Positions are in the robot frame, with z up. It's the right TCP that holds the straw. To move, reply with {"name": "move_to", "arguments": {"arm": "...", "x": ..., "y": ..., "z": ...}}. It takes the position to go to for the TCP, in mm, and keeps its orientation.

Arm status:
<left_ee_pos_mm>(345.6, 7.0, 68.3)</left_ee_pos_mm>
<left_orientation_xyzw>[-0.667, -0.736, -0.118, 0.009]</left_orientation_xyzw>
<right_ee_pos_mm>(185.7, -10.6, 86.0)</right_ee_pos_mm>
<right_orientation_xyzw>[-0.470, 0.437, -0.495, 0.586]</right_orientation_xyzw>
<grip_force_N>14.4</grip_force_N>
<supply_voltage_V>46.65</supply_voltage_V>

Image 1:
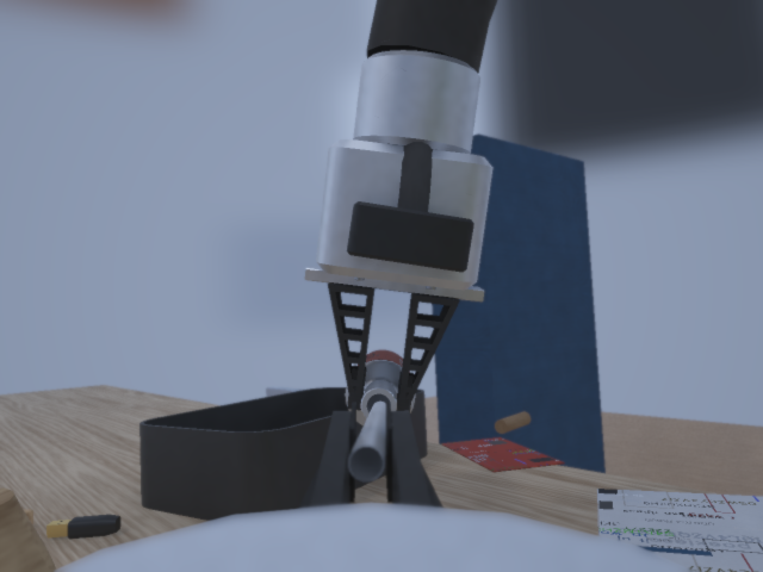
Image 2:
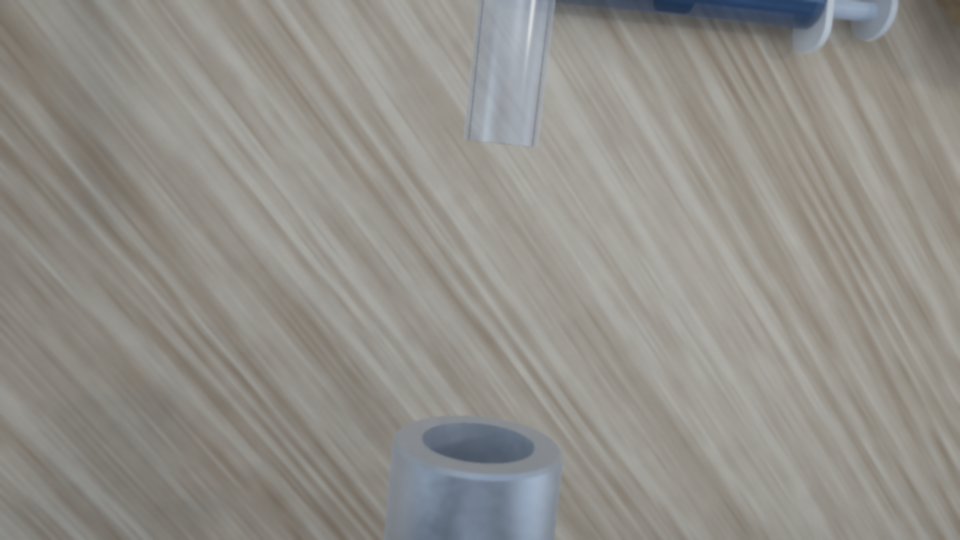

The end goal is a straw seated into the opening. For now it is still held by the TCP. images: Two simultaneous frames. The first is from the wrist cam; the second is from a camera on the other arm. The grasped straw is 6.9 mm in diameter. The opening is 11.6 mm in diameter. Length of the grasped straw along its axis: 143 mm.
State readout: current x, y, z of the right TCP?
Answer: (185.7, -10.6, 86.0)
